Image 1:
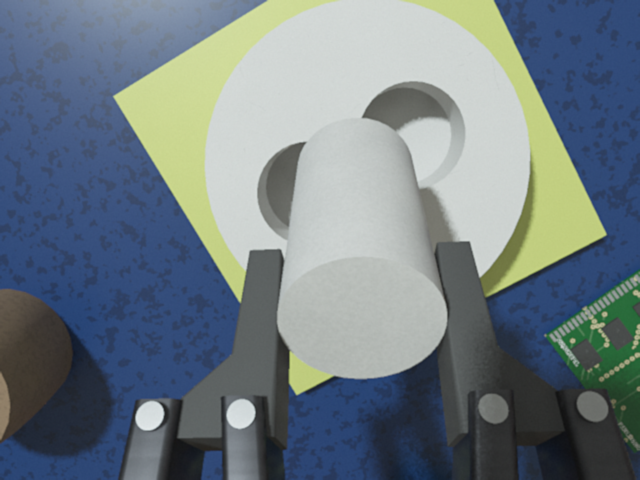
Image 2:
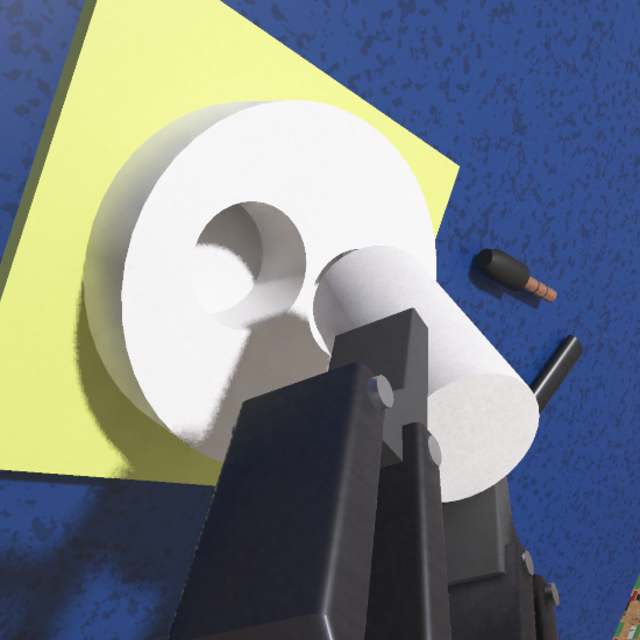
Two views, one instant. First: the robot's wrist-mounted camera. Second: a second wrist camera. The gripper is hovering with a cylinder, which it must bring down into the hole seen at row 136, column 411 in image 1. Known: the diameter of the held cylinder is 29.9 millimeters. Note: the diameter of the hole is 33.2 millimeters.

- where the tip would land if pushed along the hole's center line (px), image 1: (352, 166)
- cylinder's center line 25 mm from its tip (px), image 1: (357, 227)

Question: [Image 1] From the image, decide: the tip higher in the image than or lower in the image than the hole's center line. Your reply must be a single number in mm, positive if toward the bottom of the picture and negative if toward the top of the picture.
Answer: +9.1

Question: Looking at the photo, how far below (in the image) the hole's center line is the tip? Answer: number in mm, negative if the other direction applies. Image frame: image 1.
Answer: +9.1
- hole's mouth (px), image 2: (354, 305)
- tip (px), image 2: (372, 302)
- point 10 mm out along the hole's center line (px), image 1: (416, 136)
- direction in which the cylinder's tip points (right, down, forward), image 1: [0.03, -0.59, 0.81]

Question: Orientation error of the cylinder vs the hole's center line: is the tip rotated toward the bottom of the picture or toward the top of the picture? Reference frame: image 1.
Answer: up

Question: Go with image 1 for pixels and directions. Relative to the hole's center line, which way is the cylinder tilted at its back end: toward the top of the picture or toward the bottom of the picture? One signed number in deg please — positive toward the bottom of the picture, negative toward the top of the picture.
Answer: +25.4
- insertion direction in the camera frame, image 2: [-0.70, -0.25, 0.67]
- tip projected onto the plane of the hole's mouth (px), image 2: (303, 281)
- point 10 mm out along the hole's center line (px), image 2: (376, 311)
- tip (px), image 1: (355, 172)
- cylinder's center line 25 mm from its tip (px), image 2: (409, 356)

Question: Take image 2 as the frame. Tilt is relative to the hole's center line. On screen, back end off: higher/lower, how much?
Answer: Lower, 21.1°

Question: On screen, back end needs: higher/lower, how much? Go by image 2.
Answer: Higher, 21.1°
